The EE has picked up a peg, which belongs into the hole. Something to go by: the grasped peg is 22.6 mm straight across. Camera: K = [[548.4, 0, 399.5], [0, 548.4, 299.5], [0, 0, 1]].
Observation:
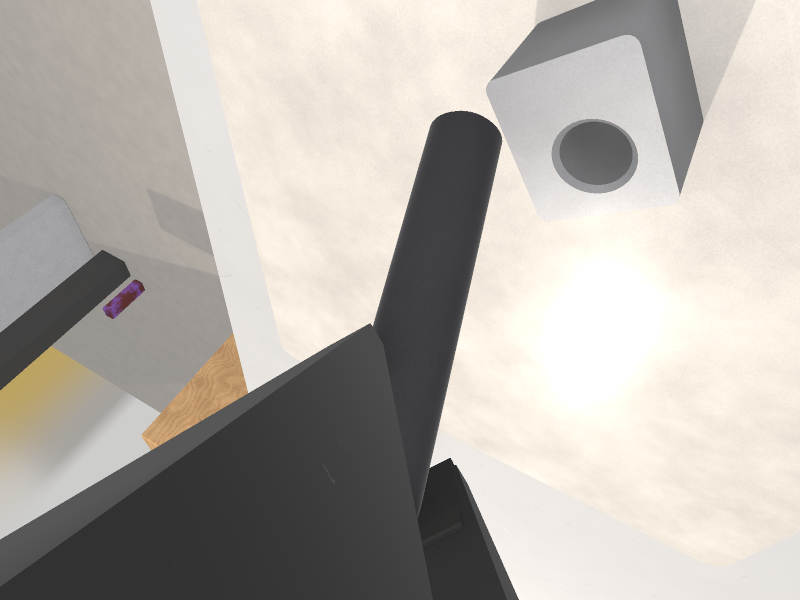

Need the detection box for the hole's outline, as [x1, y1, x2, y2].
[557, 125, 630, 188]
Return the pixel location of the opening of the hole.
(593, 157)
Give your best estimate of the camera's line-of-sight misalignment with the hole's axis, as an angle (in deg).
34 degrees
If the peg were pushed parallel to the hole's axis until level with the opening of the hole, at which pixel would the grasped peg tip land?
(490, 102)
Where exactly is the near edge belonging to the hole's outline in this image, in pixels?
(614, 131)
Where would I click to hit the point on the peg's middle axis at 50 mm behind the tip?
(429, 276)
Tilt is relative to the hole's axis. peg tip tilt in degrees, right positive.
-17
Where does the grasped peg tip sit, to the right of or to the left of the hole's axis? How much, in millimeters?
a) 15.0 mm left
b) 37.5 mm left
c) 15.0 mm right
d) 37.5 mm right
b
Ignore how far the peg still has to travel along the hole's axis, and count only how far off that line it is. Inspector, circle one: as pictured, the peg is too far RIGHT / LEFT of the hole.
Left
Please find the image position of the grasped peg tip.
(466, 132)
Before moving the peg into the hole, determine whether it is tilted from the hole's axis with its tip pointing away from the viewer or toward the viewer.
toward
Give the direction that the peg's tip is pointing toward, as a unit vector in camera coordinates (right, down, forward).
[0.25, -0.90, 0.36]
